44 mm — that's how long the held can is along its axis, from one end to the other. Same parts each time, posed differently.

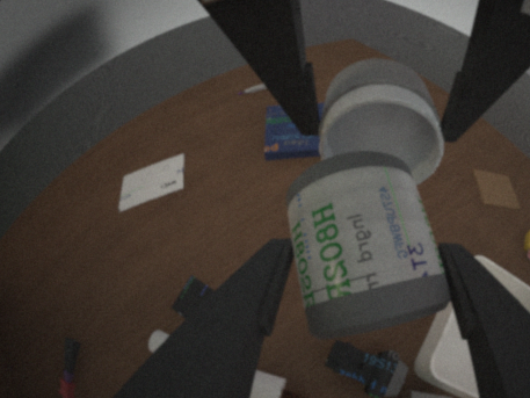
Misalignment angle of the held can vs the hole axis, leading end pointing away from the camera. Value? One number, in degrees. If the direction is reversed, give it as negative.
-15
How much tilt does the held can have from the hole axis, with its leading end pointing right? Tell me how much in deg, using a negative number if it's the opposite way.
-14
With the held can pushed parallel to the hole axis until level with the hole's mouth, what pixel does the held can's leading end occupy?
[349, 152]

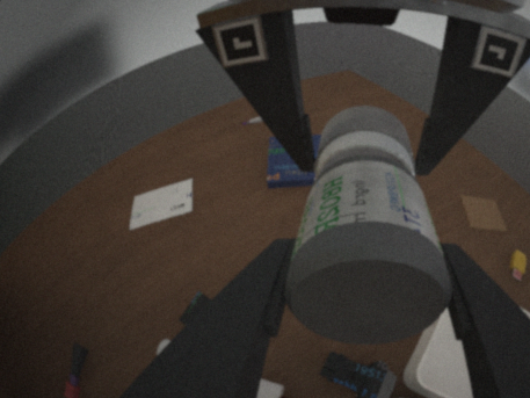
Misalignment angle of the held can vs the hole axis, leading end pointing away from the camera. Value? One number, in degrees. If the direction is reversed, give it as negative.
10
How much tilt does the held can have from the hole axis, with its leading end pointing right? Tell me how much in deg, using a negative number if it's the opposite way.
-1
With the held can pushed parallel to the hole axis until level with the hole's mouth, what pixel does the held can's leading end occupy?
[365, 165]

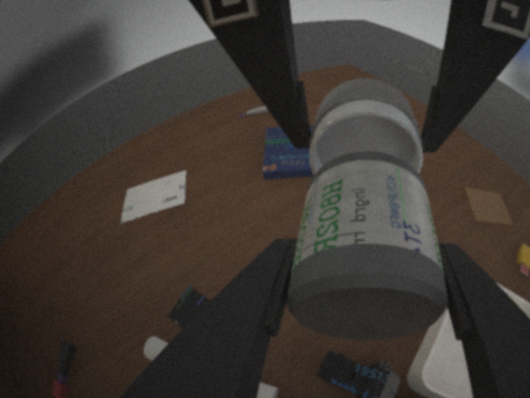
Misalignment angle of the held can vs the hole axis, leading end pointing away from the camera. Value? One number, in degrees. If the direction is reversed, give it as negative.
0
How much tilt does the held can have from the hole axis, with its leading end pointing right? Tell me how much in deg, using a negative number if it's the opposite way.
0
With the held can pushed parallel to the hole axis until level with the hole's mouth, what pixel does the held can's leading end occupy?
[366, 162]

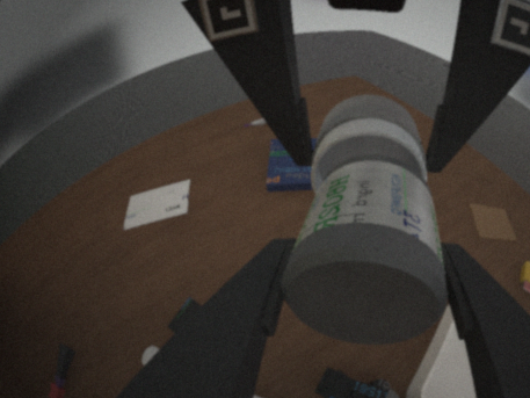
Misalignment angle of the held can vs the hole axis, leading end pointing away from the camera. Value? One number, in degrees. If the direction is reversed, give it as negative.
7
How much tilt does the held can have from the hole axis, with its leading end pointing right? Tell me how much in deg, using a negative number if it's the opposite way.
4
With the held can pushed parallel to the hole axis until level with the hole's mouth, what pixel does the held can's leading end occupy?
[374, 182]

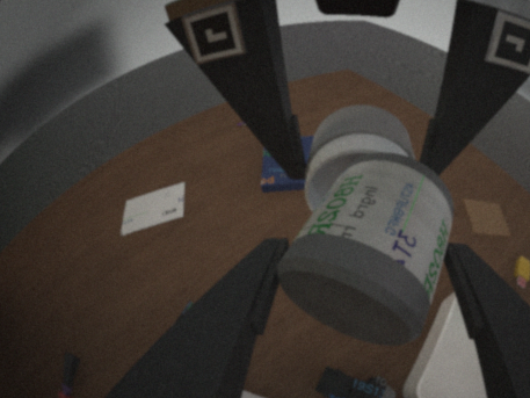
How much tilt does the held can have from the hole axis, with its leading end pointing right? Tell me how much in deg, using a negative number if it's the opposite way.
22
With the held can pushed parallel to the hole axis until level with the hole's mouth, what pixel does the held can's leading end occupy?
[393, 178]

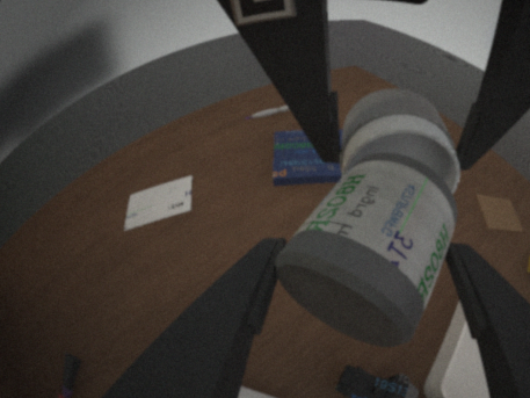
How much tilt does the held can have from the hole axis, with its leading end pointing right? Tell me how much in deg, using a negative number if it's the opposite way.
26
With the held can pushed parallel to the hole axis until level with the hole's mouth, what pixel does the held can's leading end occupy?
[397, 178]

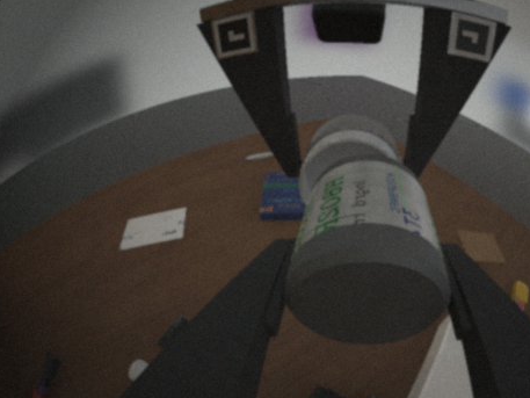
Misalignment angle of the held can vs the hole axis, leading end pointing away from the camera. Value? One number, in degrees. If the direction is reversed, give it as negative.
-3
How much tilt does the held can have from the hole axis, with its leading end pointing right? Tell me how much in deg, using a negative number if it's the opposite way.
1
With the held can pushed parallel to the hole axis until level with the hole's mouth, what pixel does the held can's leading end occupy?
[366, 177]

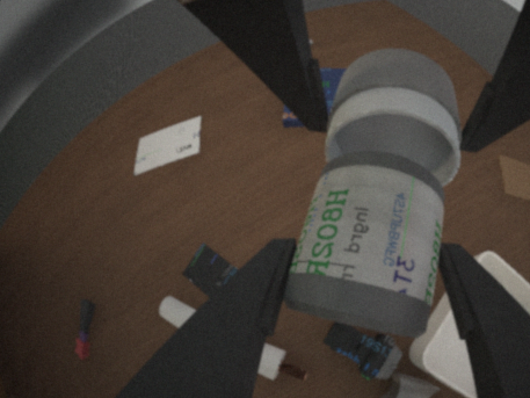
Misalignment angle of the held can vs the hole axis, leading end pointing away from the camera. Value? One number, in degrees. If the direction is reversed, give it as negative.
-3
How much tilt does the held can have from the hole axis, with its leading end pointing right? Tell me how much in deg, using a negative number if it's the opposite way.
4
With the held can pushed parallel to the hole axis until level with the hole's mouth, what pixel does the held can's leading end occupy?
[385, 166]
